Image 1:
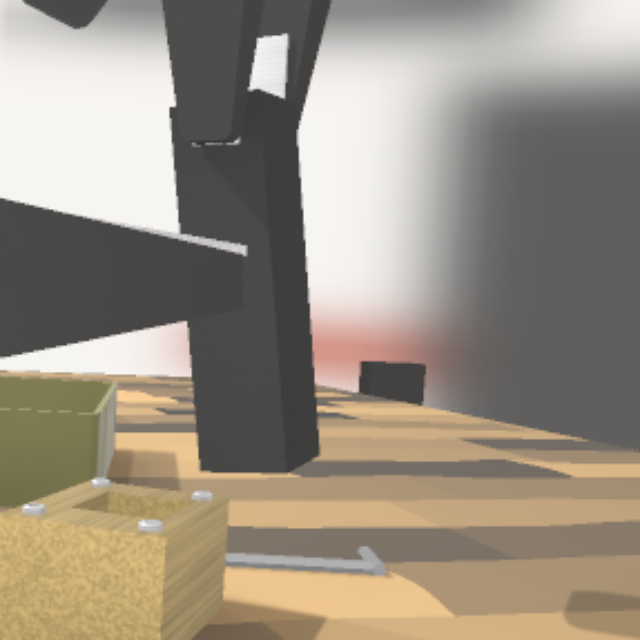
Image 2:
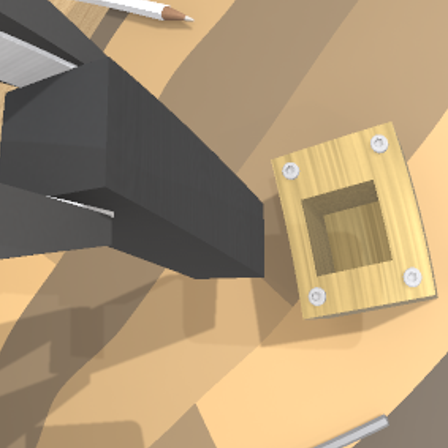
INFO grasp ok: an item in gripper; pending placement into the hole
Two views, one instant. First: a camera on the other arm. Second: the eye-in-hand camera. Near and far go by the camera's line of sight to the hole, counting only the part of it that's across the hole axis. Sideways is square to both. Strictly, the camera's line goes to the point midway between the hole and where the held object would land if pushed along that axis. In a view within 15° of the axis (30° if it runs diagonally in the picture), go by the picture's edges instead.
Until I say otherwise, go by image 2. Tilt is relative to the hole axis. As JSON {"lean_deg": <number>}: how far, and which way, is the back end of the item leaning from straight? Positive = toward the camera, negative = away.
{"lean_deg": 3.9}

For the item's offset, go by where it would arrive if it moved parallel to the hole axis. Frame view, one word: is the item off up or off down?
down

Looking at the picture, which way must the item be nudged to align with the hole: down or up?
Up

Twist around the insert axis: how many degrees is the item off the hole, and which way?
9.4°, clockwise

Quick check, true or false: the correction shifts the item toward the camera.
True

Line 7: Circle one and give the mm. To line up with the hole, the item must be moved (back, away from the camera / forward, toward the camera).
Forward, toward the camera, 25.8 mm

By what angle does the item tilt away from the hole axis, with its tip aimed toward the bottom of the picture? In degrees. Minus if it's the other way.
+7.3

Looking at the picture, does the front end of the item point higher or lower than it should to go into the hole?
lower

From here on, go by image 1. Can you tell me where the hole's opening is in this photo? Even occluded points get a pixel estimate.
[133, 504]

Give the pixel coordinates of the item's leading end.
[261, 463]

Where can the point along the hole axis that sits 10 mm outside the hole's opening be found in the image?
[135, 463]

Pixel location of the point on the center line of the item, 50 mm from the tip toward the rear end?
[243, 238]

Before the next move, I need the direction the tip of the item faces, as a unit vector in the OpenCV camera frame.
[0.09, 0.99, 0.10]

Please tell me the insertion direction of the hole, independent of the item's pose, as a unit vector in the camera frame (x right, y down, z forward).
[-0.05, 0.99, 0.09]

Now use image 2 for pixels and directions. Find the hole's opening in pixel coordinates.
[345, 228]

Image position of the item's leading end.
[229, 241]

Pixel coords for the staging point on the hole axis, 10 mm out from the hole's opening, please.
[337, 222]

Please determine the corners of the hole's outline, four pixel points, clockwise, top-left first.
[300, 199], [373, 179], [392, 260], [316, 276]

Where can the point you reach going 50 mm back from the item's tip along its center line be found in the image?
[143, 187]

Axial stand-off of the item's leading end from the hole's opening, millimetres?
13.7 mm

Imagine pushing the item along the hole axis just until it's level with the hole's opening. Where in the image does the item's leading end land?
[248, 247]

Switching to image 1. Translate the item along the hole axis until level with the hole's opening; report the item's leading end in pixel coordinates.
[257, 523]
